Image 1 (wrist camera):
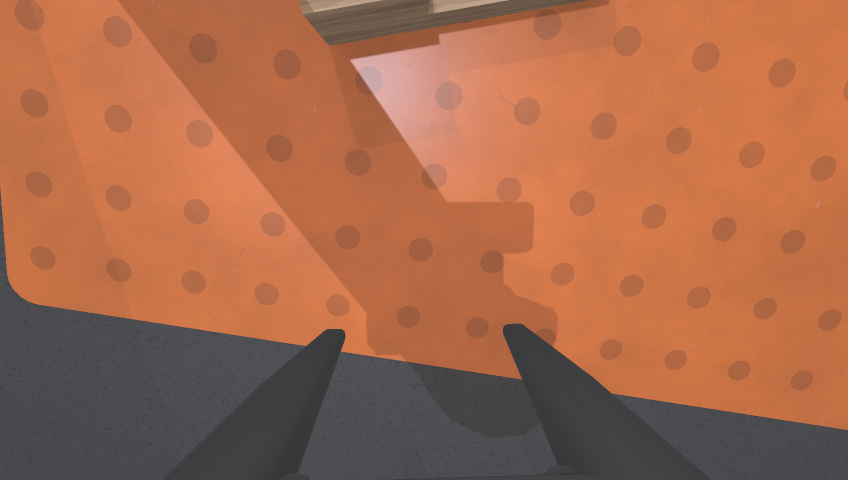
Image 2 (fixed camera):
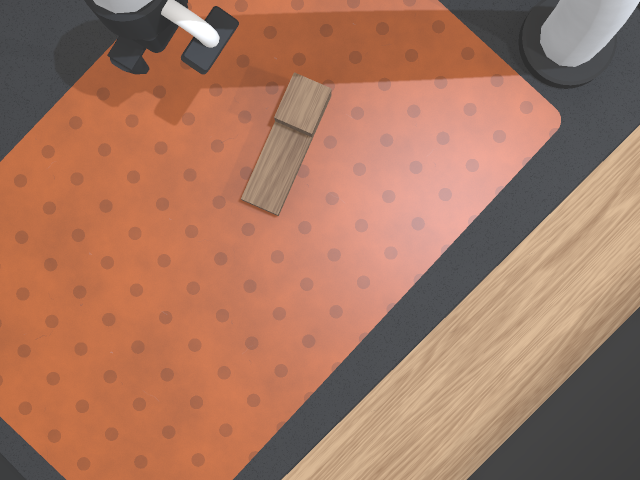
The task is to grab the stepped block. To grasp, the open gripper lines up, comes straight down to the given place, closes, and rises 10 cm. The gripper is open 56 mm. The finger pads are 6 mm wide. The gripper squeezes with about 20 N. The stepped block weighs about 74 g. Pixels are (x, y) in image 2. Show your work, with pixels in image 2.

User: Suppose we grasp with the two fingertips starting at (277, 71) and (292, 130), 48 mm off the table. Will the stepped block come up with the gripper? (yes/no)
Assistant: Way in: clear.
Between the pads: nothing. They close 9 mm short of it.
Answer: no
